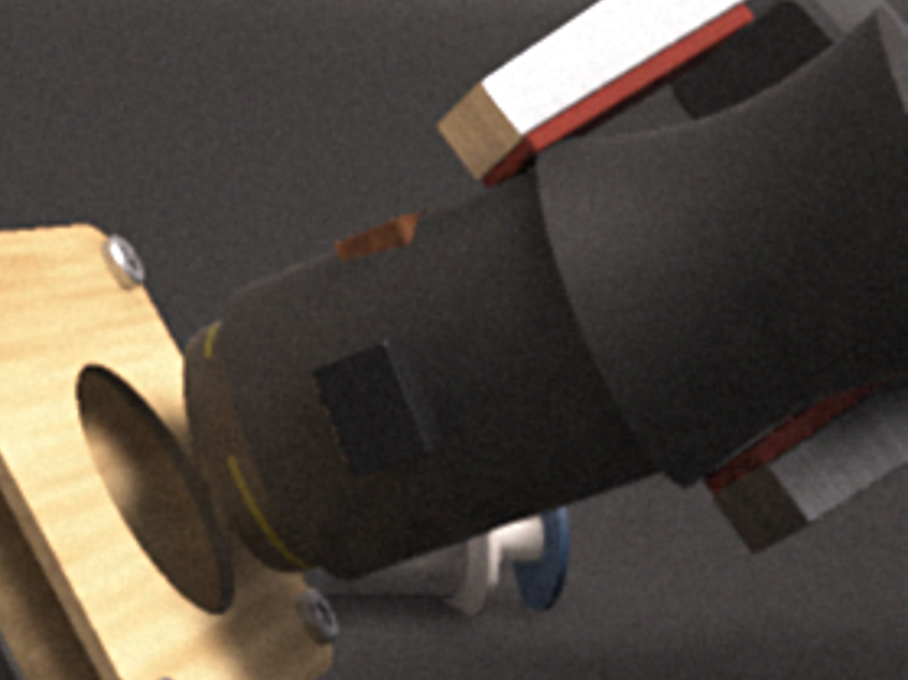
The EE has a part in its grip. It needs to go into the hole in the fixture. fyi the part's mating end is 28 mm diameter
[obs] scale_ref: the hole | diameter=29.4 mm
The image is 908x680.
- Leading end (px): x=243, y=453
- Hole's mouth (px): x=156, y=487
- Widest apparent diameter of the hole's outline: 284 px
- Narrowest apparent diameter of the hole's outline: 87 px
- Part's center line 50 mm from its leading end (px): x=687, y=286
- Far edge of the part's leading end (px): x=279, y=434
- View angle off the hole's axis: 72 deg
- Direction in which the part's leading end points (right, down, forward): [-0.83, 0.37, 0.42]
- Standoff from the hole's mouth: 6.4 mm
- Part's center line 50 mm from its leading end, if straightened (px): x=661, y=223
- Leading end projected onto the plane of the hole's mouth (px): x=193, y=480

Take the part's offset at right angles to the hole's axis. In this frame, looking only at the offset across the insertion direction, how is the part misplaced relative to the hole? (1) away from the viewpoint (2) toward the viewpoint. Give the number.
1

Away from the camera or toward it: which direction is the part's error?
Away from the camera.

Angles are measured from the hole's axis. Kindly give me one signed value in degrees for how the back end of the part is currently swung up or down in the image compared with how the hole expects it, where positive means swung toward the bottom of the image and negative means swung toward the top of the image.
+8°

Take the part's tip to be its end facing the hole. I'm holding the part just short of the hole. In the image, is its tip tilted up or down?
Up

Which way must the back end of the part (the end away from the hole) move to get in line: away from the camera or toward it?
Away from the camera

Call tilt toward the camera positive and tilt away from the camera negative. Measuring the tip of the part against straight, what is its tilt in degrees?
-4°
